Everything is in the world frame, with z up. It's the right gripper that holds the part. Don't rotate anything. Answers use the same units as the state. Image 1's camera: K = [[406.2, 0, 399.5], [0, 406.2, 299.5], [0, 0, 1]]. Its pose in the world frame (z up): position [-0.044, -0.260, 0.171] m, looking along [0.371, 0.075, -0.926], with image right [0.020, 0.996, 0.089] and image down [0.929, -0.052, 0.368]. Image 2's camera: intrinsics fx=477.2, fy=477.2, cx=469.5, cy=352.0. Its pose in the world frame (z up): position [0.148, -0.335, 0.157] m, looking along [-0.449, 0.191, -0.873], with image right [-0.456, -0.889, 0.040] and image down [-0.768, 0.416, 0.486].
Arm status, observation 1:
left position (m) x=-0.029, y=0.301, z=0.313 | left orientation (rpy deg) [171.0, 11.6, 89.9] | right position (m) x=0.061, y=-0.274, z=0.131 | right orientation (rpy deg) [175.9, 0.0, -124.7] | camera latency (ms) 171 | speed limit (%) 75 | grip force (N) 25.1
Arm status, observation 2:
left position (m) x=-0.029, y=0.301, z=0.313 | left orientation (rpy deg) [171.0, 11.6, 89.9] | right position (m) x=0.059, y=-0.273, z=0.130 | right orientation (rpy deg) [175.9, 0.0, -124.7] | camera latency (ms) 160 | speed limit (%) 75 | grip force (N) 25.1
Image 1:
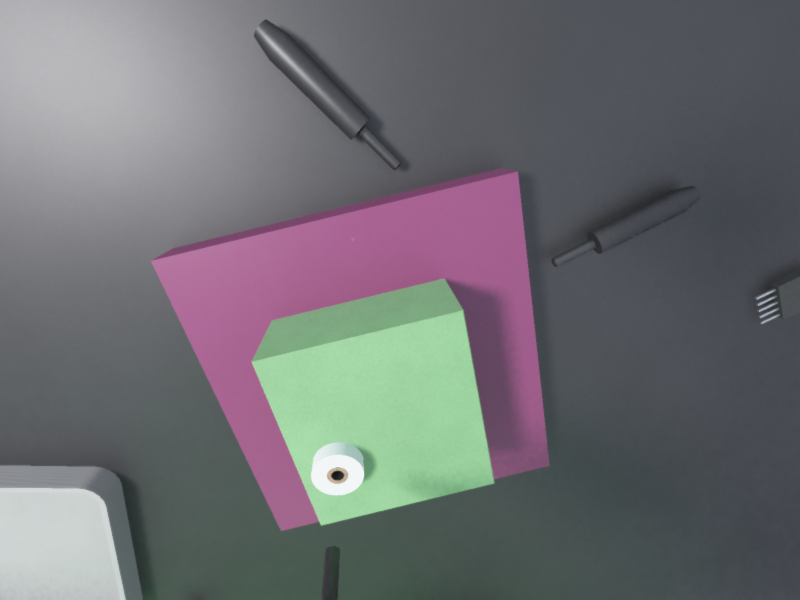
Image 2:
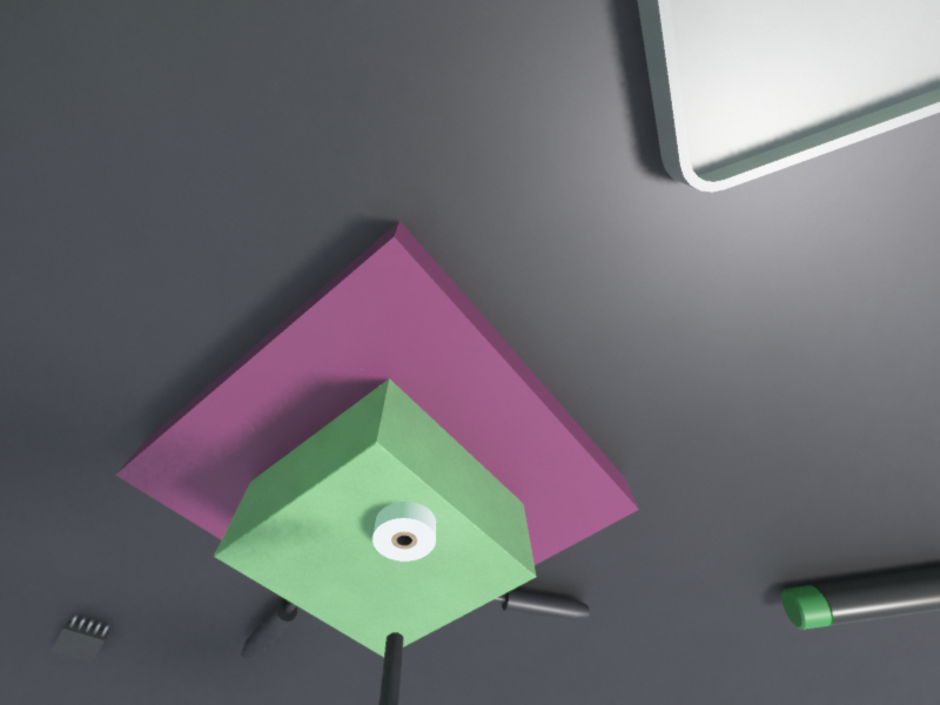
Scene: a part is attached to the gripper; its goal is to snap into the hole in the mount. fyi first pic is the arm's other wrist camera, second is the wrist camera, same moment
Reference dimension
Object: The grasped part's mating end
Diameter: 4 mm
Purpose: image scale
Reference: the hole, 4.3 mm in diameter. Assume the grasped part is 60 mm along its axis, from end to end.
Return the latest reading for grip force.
25.1 N
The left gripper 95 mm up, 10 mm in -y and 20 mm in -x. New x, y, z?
x=-0.049, y=0.291, z=0.408
